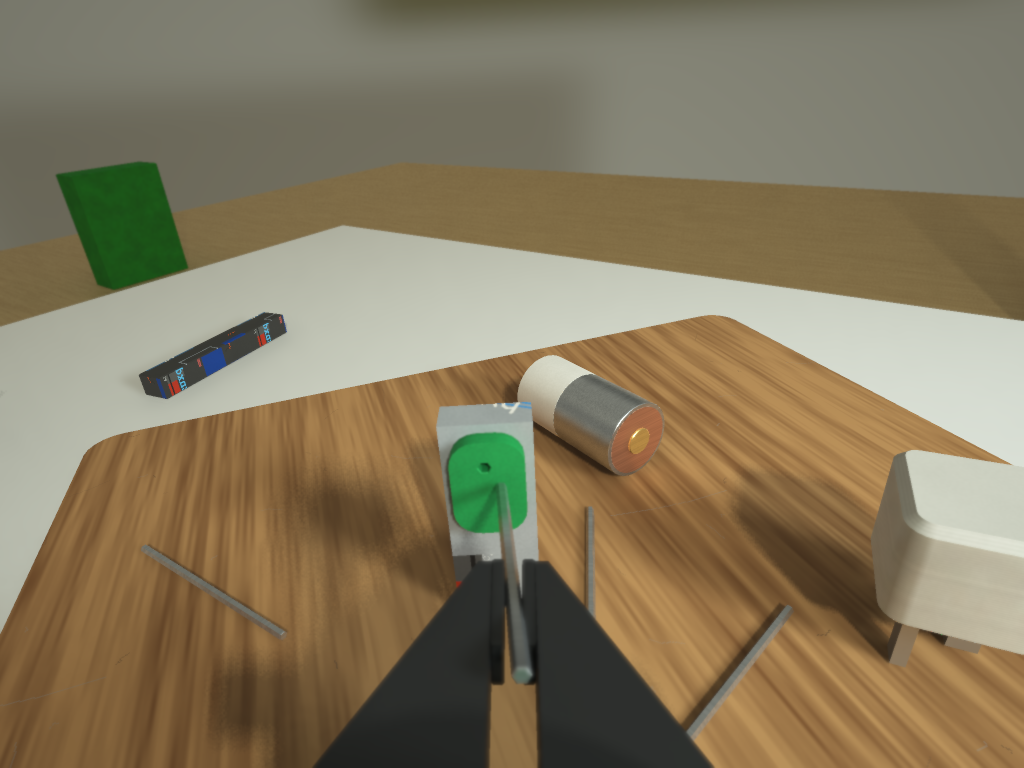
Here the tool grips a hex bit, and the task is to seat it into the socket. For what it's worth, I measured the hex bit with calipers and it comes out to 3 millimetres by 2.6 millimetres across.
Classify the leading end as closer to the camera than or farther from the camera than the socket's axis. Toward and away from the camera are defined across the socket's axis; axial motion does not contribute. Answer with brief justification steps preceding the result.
Leading end at (501, 486), socket at (484, 468)
Gap along the axis ≈ 2.3 mm
Pushed straight in, it lands at (501, 481)
Its miss has a component of 13.5 px farther from the camera
Scale that way ≈ 2.96 px/mm
Offset = 13.5 / 2.96 = 4.6 mm
Answer: Farther
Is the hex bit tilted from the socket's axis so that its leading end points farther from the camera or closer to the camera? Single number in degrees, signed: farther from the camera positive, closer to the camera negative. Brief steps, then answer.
If it were straight, the hex bit would be seen about 37° from end-on
It's seen about 20° from end-on
Its tail end leans 37 - 20 = 17° closer to the camera, so its leading end points farther from the camera
Answer: 17
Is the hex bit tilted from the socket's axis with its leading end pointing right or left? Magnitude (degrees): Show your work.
Leading end at (501, 486)
50 mm back along its center line: (511, 576)
If it were straight, that would be at (502, 639)
The difference has a component of 7.2 px right
At about 5.05 px/mm, that's 7.2 / 5.05 = 1.4 mm
Its tail end leans asin(1.4 / 50) = 2° that way, so its leading end points left
Answer: 2 deg left
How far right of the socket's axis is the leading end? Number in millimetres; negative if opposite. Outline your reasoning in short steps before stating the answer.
Leading end at (501, 486), socket at (484, 468)
Gap along the axis ≈ 2.3 mm
Pushed straight in, it lands at (501, 481)
Its miss has a component of 17.2 px right
Scale that way ≈ 3.63 px/mm
Offset = 17.2 / 3.63 = 4.7 mm
Answer: 4.7
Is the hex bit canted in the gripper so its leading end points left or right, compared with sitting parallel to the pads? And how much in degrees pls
3 deg left
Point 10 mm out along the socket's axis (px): (483, 491)
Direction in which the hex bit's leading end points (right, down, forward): [-0.06, -0.18, 0.98]
